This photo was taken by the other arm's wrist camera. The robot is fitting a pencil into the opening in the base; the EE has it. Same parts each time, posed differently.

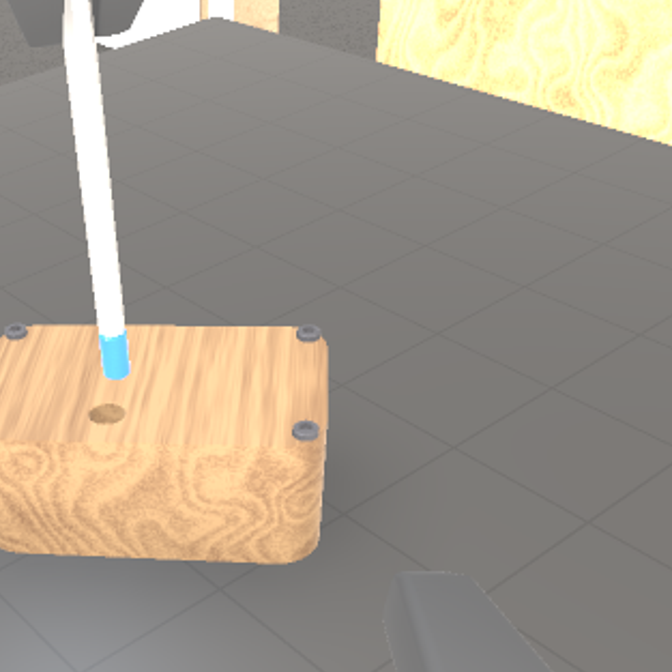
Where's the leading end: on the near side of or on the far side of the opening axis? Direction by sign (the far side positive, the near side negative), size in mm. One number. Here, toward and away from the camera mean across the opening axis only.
1.4

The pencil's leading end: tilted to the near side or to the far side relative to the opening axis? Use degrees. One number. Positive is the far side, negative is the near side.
3

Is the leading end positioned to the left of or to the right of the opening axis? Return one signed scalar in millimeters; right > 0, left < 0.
3.6

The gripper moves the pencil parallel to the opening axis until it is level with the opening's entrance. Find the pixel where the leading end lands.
x=120, y=409

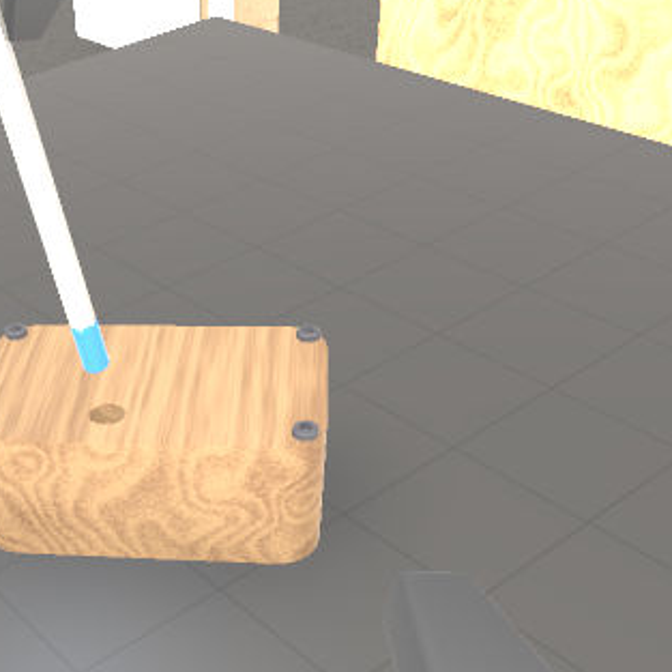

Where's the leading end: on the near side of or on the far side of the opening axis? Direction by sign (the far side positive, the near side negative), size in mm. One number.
6.2

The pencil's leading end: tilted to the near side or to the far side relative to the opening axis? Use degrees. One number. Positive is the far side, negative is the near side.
-2

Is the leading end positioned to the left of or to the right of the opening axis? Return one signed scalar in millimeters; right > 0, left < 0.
-1.3

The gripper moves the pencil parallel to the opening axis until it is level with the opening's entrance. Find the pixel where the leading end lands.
x=101, y=400

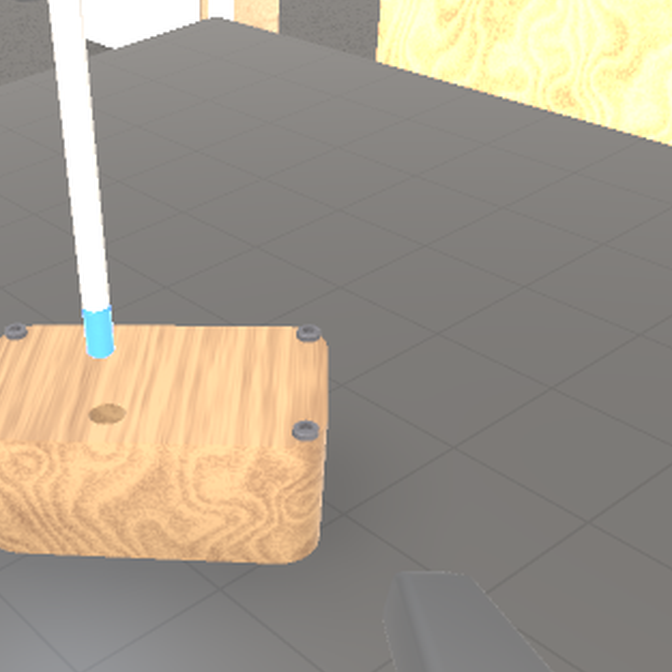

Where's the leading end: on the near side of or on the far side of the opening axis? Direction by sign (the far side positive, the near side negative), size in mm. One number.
0.0

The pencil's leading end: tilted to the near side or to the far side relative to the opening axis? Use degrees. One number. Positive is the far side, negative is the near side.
0

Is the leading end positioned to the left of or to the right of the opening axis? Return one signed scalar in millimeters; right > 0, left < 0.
0.0

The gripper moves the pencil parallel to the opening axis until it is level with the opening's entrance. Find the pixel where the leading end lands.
x=107, y=413

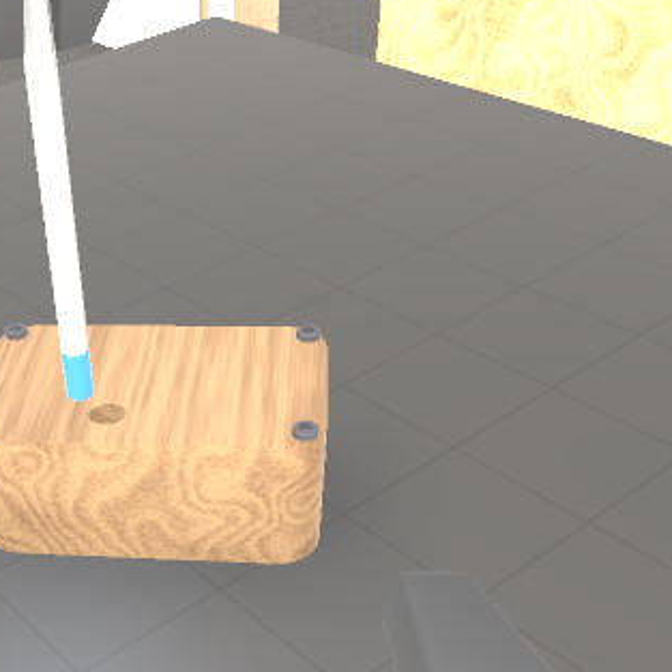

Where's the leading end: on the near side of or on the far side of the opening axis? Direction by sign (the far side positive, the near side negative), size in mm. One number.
-4.1

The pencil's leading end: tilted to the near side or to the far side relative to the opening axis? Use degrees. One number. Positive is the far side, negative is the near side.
0

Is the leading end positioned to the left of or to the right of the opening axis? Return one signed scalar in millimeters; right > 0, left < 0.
-6.5

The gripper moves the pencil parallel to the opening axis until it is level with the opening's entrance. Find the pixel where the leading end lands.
x=84, y=424

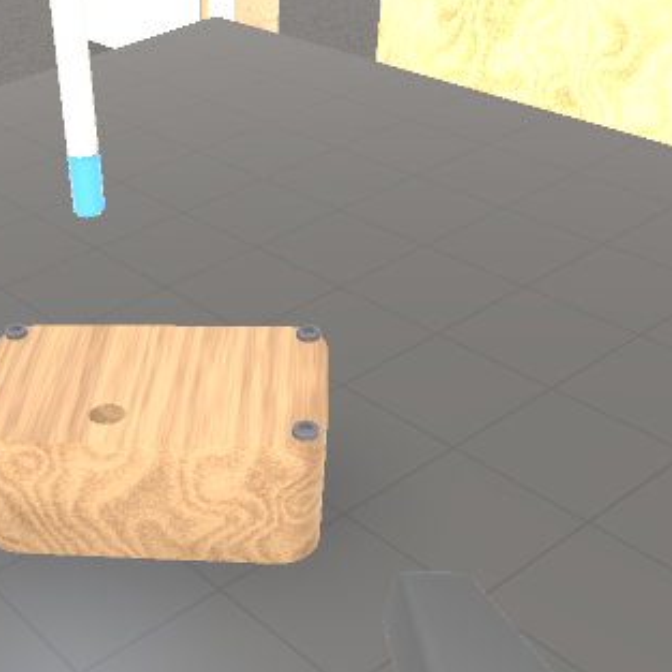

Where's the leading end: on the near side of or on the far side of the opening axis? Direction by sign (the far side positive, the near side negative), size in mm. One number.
-2.1

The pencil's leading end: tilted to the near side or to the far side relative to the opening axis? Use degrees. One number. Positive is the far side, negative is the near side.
-3

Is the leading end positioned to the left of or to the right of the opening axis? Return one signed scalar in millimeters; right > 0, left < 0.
0.7

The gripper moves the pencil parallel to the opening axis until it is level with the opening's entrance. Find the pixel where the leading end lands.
x=110, y=417

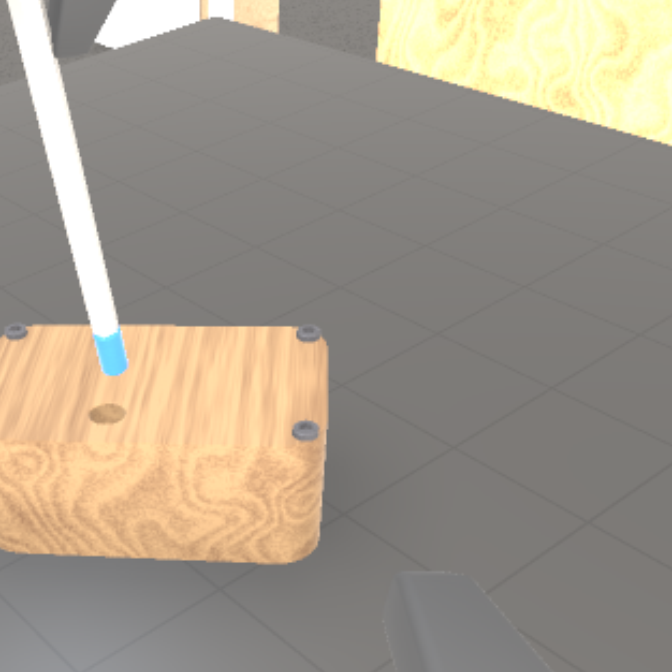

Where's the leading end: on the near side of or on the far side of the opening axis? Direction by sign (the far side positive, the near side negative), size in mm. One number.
3.1

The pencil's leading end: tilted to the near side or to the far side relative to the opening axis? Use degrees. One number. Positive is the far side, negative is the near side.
9

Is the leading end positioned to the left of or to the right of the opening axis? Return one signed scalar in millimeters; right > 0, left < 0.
3.4

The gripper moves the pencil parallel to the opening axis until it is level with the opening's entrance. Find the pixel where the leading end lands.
x=119, y=405

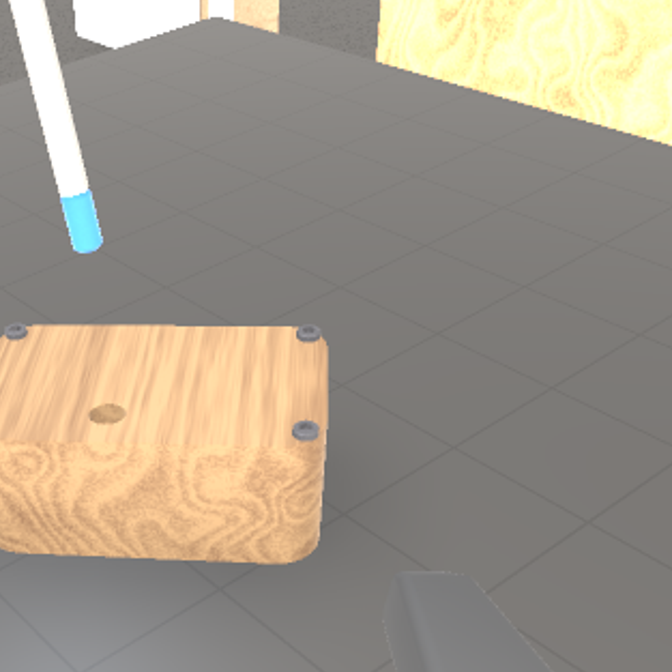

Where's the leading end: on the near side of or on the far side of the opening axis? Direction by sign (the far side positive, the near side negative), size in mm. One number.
-1.7

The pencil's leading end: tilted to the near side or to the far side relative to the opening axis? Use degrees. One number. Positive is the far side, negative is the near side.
-6

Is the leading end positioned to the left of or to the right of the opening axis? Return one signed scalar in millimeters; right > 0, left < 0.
-0.4

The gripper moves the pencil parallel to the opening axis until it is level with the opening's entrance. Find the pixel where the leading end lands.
x=106, y=417

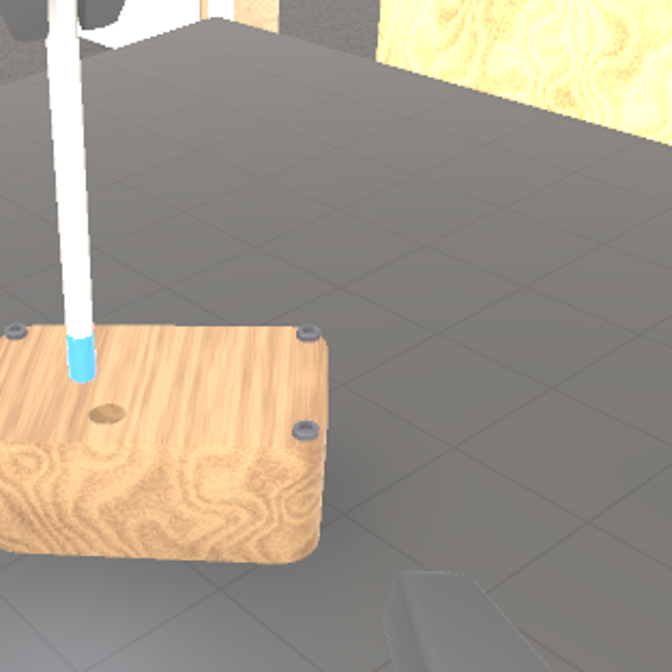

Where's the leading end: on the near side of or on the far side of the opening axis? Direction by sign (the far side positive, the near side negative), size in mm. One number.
-0.2

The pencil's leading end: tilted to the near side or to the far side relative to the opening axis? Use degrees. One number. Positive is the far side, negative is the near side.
2

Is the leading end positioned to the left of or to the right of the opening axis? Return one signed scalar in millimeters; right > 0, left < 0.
-5.4

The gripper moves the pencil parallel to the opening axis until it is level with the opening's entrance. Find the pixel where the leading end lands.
x=87, y=415
